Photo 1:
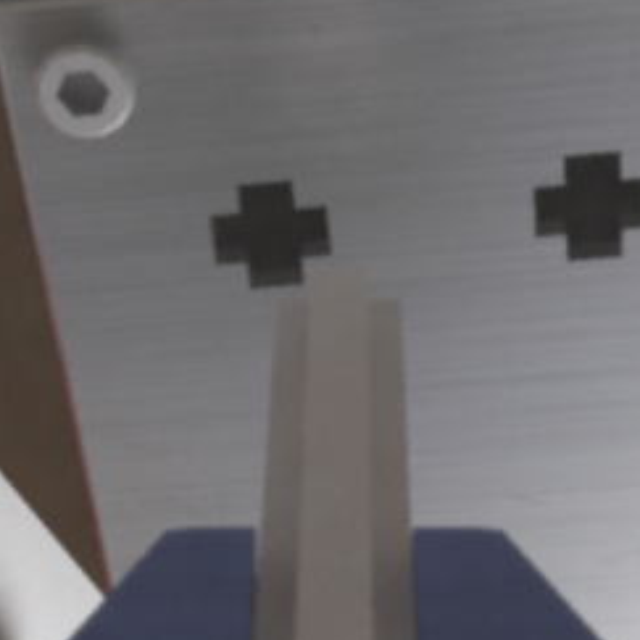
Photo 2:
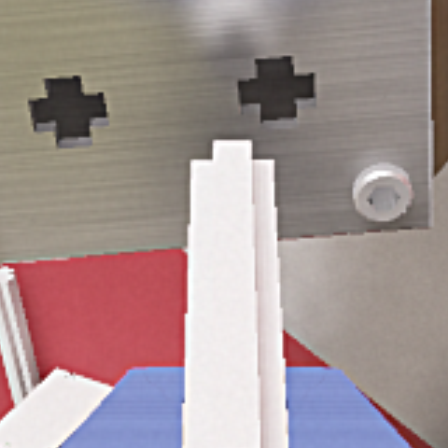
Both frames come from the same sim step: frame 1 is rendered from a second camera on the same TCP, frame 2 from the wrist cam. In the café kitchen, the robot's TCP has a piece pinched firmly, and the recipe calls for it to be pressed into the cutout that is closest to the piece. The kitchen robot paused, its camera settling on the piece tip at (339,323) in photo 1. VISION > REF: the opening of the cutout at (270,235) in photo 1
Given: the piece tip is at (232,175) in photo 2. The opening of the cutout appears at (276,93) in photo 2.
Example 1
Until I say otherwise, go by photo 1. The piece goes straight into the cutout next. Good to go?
Not yet. Tilt the piece's back end 4° to the far side, pivoting on its tip. Roll it 6° counterclockwise, as seen from its back end. Move the piece 4.6 mm left and 1.9 mm to the far side. Then push it straight in.
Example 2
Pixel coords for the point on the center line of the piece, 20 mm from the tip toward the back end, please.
(336,493)
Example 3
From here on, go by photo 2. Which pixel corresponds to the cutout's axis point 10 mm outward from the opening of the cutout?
(279,137)
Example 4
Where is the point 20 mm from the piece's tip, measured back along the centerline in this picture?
(233,304)
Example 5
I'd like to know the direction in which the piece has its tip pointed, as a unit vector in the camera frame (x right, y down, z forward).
[-0.01, -0.67, 0.74]
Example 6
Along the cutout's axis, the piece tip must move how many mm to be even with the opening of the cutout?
14.4 mm
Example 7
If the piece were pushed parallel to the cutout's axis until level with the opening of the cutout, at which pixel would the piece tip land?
(232,109)
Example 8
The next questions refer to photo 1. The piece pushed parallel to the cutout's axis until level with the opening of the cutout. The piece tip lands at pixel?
(338,212)
